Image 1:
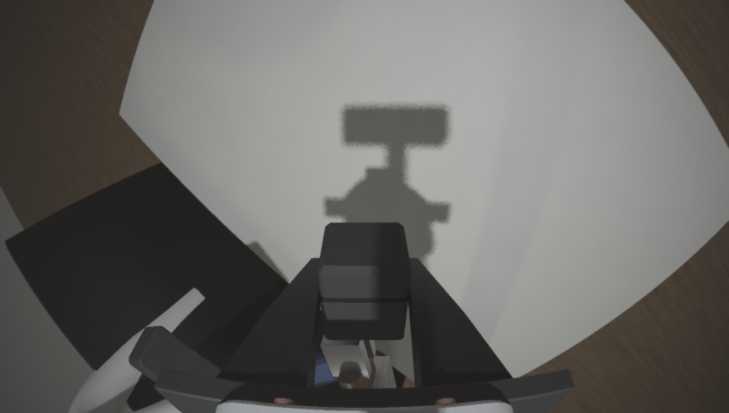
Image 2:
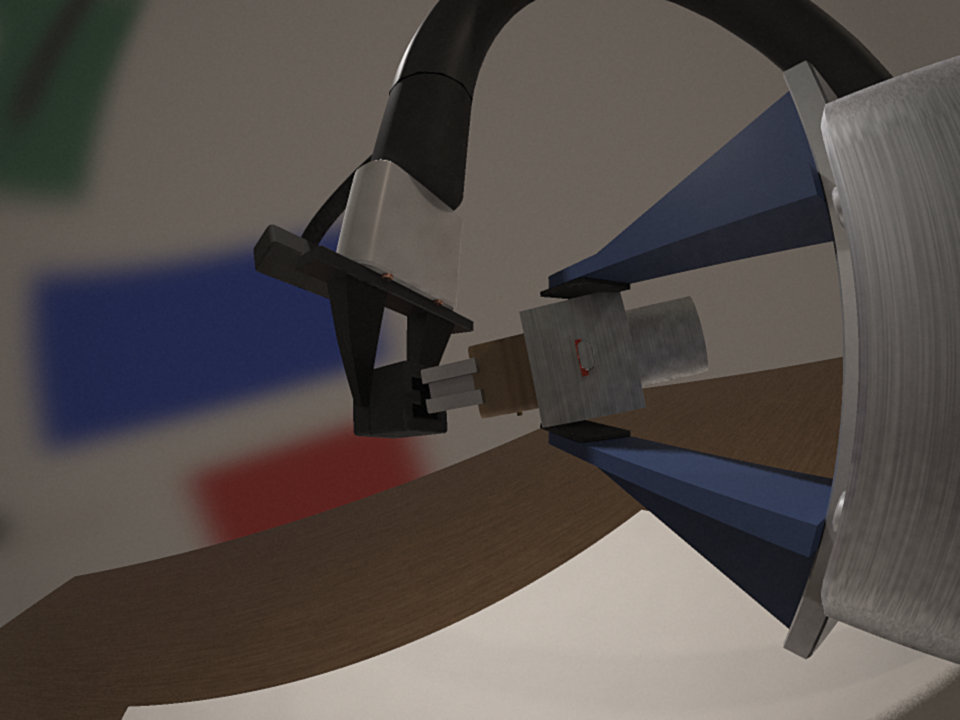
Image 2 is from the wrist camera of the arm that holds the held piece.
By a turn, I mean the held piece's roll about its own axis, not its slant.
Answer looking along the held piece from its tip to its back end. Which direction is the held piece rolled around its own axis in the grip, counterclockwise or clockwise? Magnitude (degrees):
counterclockwise, 3°
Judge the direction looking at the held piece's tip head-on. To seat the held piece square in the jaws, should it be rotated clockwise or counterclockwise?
clockwise
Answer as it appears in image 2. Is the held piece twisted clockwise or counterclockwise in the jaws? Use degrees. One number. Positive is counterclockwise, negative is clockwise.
-3
